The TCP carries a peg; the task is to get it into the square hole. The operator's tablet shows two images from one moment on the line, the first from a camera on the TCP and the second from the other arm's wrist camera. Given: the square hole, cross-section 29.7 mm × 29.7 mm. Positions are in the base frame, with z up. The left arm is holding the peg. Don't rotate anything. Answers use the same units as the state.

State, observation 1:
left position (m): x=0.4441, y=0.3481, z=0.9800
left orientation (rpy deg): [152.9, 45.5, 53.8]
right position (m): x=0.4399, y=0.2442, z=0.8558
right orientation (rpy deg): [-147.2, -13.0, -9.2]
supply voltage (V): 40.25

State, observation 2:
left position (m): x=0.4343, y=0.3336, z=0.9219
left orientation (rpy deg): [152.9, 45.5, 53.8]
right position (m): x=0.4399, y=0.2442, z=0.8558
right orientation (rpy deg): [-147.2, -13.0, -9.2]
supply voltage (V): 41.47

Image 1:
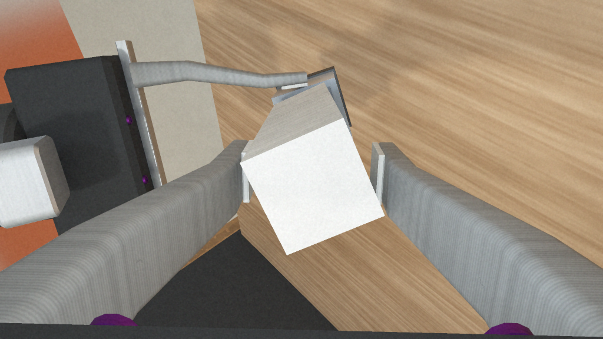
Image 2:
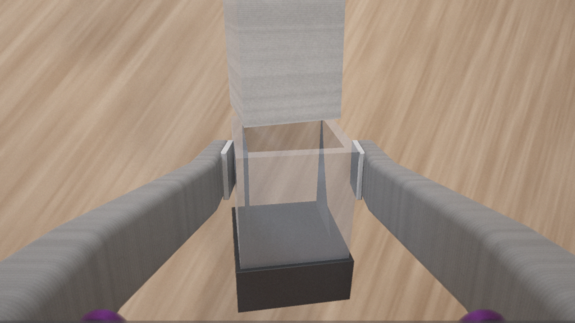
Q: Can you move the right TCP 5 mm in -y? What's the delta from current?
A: x=0.0000, y=-0.0050, z=0.0000
